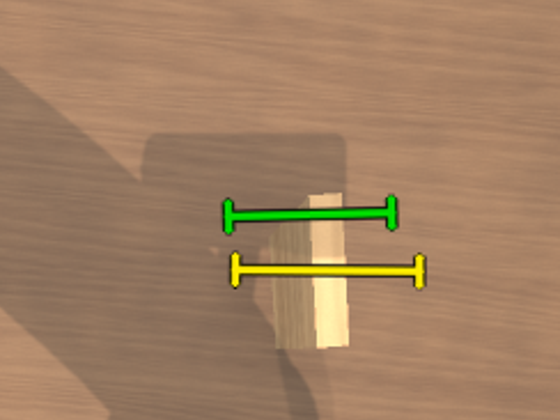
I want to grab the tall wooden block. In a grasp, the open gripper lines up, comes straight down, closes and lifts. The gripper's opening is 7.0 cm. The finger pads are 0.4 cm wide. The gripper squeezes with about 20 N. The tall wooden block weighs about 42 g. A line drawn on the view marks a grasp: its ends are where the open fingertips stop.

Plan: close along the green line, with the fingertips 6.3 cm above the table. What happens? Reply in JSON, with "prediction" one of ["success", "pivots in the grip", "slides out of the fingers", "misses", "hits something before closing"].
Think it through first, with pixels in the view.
Open fingertips: [228, 216] and [391, 212]
Way in: clear.
The fingers overlap it by 3.5 cm from their tips.
Width at the pads: 1.2 cm
Once gripped, the pads press on it head-on.
Weight: about 42 g
Center of mass: [303, 283], 2.8 cm horizontally from the middle of where it's gripped
The pads can hold that.
Answer: {"prediction": "success"}
